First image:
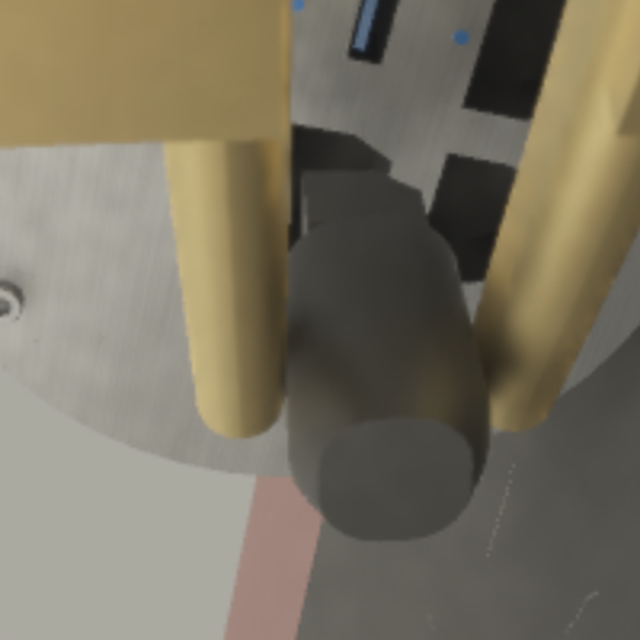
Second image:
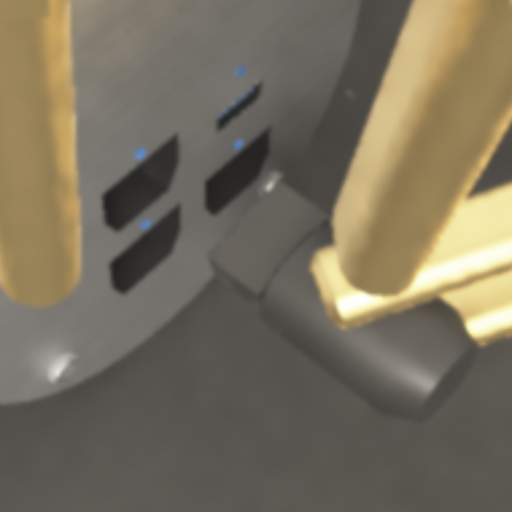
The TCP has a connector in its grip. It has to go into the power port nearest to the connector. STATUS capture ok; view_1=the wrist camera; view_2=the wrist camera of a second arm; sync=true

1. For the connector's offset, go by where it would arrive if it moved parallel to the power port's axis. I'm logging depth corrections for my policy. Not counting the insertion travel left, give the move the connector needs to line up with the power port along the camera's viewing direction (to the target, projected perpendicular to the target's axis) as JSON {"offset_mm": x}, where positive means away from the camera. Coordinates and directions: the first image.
{"offset_mm": 5.3}

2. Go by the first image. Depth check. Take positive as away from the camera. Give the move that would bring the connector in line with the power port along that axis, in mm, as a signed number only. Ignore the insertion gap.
+5.3

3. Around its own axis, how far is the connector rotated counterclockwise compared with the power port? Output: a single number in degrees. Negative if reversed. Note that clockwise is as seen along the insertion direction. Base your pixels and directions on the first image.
13

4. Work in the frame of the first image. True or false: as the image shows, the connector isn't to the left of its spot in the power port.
True

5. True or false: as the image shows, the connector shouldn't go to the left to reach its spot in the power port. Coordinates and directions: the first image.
False
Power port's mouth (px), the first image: (327, 196)
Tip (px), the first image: (361, 238)
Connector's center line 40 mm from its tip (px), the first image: (391, 451)
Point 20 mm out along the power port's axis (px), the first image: (336, 275)
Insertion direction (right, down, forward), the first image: [-0.02, -0.60, 0.80]
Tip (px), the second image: (247, 234)
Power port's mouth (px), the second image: (142, 187)
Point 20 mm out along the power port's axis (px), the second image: (221, 248)
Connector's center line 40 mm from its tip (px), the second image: (426, 367)
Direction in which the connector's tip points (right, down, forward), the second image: [-0.70, -0.56, 0.44]
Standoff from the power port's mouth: 20.6 mm
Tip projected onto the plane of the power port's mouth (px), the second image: (165, 173)
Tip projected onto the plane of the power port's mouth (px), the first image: (349, 158)

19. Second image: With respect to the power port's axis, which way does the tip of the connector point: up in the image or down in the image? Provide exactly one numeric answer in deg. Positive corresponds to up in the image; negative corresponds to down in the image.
0
